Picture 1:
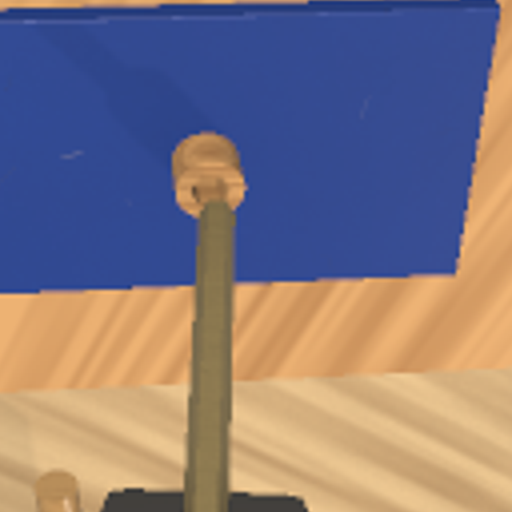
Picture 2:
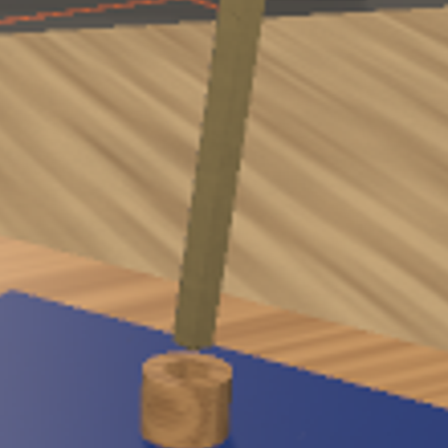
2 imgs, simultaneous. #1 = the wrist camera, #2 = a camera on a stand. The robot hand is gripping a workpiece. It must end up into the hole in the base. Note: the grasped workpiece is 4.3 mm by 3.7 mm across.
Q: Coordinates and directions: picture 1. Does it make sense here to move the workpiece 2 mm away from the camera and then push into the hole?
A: Not yet. That move goes the wrong way. Swing the workpiece's tail end 6.8° right and 4.3° away from the camera, pivoting on its tip. Move the workpiece 2 mm toward the camera. Then guide it straight in.
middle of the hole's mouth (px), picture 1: x=210, y=190
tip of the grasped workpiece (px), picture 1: x=217, y=212
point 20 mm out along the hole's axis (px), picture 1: x=229, y=296
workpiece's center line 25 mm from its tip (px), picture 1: x=212, y=340
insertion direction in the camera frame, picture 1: [-0.10, -0.65, 0.75]
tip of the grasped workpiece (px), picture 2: x=192, y=340
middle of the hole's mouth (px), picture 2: x=187, y=369
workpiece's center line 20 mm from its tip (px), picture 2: x=221, y=142
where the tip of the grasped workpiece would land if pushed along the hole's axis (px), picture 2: x=191, y=362
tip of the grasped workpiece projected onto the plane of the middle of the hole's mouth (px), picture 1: x=215, y=201
